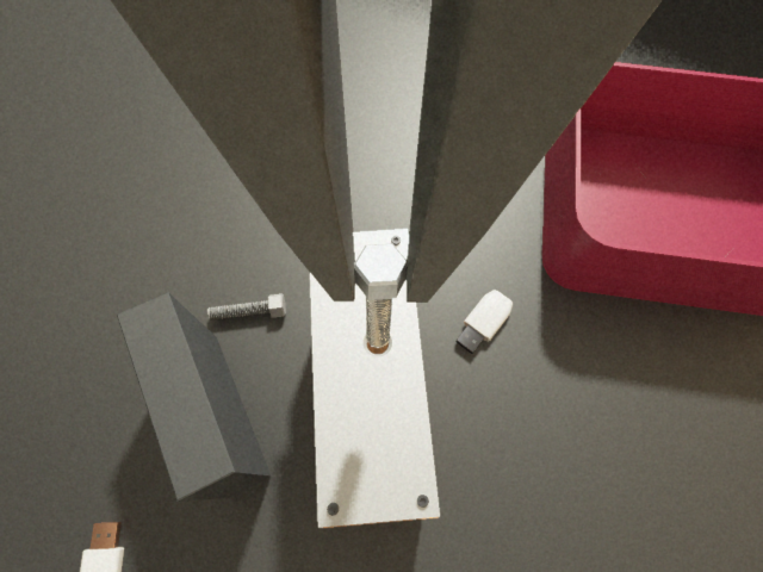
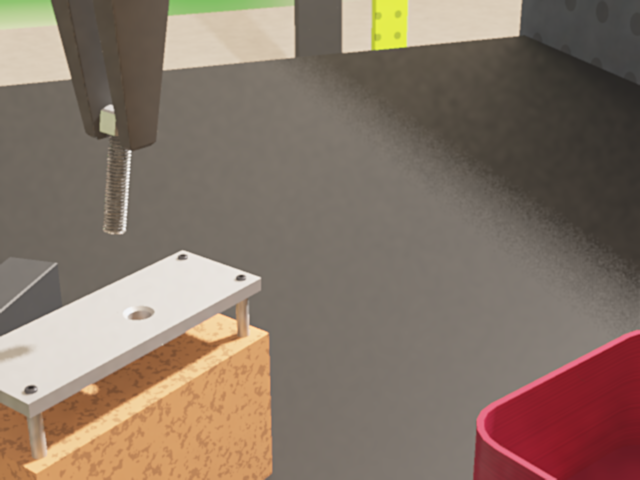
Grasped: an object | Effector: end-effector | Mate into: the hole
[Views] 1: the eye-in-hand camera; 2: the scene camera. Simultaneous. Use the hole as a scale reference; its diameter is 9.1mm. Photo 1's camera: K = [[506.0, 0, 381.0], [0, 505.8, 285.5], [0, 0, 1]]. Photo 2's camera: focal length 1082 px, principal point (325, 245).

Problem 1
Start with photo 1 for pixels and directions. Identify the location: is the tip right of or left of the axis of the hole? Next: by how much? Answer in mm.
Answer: right, 0.2 mm

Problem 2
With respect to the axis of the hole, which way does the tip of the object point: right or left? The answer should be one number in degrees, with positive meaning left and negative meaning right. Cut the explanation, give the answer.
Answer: +1.0

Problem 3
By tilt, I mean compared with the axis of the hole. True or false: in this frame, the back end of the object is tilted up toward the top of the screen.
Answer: True

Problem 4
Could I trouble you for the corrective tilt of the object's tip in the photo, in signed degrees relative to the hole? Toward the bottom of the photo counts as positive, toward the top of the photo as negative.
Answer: -9.4°

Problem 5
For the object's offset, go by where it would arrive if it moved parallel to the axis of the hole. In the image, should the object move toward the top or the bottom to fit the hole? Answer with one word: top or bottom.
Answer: top

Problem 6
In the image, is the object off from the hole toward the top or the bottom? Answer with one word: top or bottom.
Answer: bottom
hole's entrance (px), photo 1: (377, 342)
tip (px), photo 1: (378, 337)
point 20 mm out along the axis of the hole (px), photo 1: (377, 327)
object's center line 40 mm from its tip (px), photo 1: (380, 270)
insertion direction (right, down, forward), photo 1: [-0.01, 0.37, 0.93]
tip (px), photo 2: (114, 230)
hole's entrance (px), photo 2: (139, 313)
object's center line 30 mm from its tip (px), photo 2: (119, 148)
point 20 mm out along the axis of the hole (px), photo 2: (135, 264)
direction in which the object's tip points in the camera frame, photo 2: [-0.12, 0.94, 0.31]
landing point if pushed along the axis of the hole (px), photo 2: (122, 320)
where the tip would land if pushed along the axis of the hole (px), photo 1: (378, 362)

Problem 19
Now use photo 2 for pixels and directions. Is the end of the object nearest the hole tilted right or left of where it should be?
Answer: left

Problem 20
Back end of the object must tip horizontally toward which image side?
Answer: Left
